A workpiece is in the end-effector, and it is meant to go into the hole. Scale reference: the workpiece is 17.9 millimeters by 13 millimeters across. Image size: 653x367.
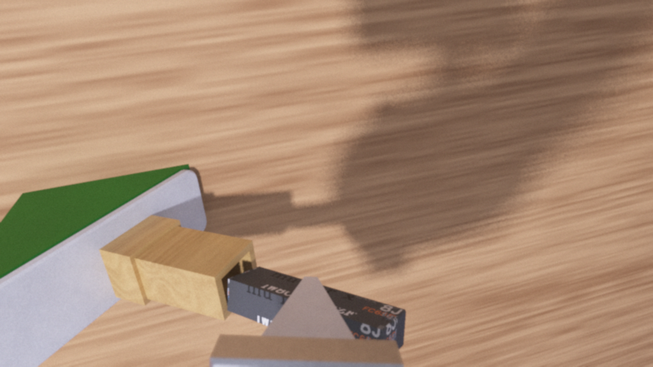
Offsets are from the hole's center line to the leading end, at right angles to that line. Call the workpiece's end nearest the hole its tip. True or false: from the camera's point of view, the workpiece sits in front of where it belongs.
False
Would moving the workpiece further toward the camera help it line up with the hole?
Yes
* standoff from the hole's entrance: 1.4 mm
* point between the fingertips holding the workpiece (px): [309, 302]
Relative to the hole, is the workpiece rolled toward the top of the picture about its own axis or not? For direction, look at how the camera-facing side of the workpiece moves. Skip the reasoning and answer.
yes
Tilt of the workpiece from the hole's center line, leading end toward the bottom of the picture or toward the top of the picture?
up
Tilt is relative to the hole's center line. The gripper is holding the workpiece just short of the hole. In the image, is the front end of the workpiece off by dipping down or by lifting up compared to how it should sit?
up
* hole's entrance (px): [238, 279]
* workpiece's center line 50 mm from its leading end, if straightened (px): [359, 315]
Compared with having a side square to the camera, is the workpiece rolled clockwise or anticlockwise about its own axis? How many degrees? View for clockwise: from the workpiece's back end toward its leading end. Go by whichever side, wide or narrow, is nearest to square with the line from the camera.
anticlockwise, 29 deg
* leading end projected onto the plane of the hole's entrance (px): [239, 286]
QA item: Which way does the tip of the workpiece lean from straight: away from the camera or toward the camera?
The tip leans 8° away from the camera.
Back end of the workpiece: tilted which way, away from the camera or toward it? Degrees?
Toward the camera, 8°
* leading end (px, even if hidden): [242, 287]
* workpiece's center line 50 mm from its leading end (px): [350, 323]
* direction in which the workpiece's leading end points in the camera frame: [-0.84, -0.13, 0.53]
